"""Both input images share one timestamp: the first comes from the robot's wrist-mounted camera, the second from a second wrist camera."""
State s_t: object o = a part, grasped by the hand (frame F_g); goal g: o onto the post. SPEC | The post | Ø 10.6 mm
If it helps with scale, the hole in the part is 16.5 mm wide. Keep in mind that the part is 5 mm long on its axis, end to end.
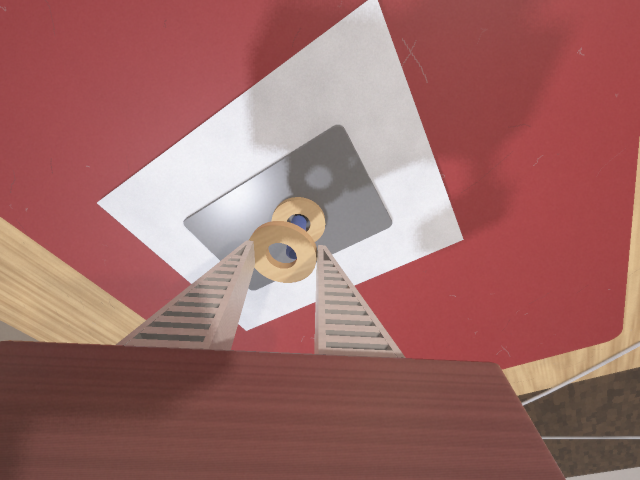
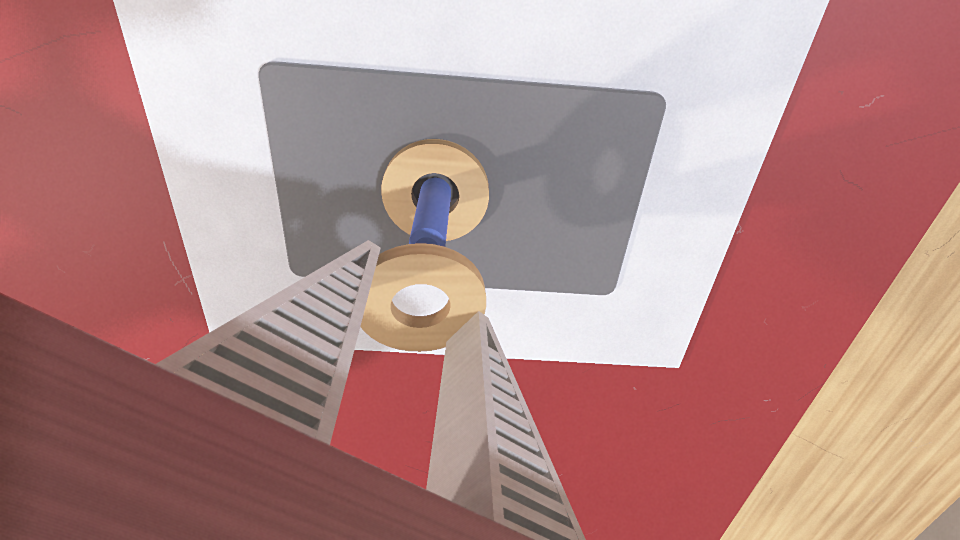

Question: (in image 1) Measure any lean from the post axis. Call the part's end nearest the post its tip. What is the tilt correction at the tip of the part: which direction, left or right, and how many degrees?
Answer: Left, 8°
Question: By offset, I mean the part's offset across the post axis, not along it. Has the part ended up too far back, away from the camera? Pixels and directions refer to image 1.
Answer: No
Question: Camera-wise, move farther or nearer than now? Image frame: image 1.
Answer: Farther
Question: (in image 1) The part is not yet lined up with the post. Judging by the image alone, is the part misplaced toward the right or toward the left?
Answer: Toward the left
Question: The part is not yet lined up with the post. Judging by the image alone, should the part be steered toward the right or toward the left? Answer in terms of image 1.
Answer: Toward the right
